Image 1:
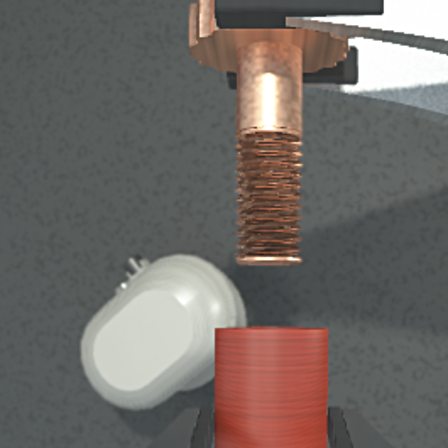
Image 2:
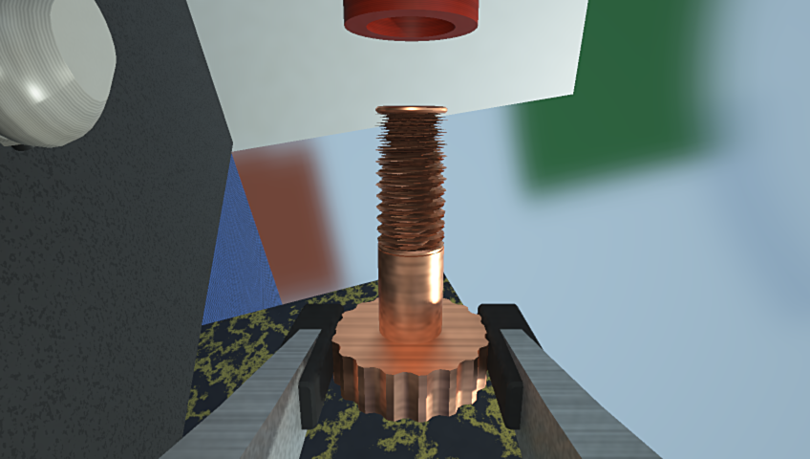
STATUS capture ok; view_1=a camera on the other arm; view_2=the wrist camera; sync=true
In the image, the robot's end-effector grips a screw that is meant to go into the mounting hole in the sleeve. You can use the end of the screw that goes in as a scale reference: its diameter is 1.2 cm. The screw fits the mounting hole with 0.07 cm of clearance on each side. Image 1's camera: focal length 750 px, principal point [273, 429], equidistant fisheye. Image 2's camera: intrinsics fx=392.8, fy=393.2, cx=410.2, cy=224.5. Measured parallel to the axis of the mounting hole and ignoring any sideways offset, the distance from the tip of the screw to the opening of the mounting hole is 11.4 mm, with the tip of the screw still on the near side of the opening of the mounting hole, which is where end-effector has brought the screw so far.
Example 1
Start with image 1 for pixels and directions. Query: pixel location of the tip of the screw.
[268, 263]

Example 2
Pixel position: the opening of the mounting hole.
[271, 328]

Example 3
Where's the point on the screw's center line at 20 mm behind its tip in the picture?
[268, 152]

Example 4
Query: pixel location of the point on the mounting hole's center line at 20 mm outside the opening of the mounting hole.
[271, 215]

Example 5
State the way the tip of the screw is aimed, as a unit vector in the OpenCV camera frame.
[0.00, 0.99, 0.15]

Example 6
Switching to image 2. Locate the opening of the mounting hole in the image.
[410, 28]

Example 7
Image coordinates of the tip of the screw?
[411, 106]

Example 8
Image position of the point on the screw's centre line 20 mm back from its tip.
[410, 227]

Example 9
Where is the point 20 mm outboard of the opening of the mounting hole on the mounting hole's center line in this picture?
[410, 161]

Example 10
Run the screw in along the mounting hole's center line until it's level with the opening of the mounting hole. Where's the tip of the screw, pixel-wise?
[411, 28]

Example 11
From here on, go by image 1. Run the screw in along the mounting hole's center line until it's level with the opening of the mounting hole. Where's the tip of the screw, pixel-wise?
[268, 328]

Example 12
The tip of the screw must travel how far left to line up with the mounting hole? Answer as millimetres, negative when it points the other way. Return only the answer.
-1

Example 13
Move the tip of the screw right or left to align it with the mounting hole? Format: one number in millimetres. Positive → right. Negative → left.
1

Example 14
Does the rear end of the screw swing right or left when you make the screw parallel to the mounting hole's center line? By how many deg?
0 degrees
